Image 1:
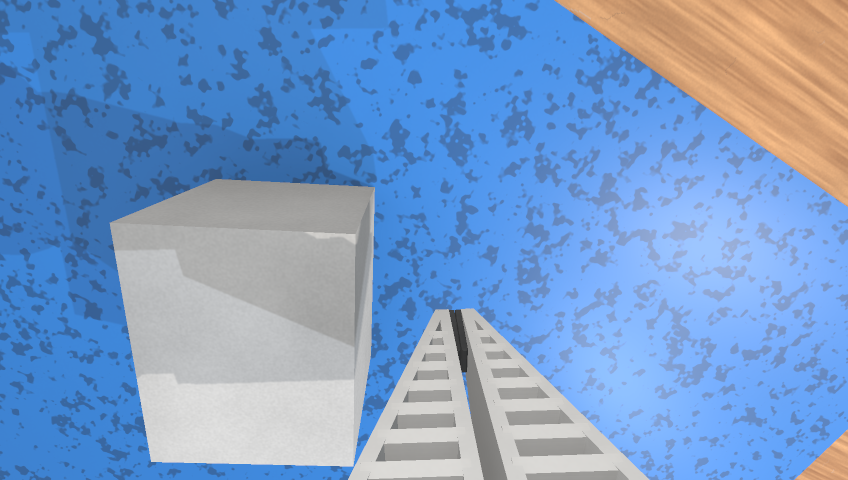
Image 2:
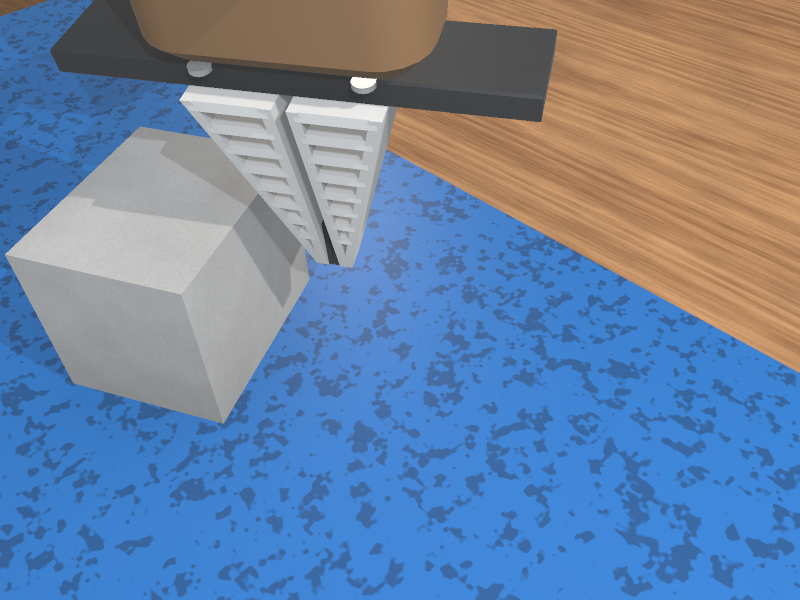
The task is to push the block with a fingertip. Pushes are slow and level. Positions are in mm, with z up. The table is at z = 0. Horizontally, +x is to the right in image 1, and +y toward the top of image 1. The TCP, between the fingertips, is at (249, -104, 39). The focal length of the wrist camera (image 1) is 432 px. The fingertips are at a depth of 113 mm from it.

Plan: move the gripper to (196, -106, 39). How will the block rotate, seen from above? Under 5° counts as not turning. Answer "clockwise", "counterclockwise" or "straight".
straight

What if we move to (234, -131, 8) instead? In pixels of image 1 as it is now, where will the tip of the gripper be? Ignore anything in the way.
(400, 345)

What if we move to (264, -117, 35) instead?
(504, 351)

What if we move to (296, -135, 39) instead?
(616, 412)

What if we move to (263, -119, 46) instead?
(510, 383)

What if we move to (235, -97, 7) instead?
(402, 252)

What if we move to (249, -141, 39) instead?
(451, 434)

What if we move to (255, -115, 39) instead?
(475, 356)
